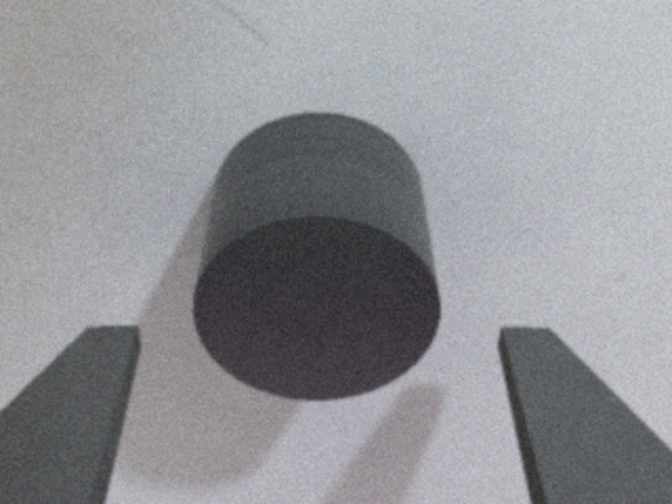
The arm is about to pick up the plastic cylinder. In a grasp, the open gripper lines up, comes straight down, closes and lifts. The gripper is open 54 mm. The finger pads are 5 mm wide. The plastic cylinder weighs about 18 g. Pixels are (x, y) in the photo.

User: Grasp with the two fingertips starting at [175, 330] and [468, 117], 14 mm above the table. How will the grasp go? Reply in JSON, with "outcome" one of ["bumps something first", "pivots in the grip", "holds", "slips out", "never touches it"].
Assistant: {"outcome": "holds"}
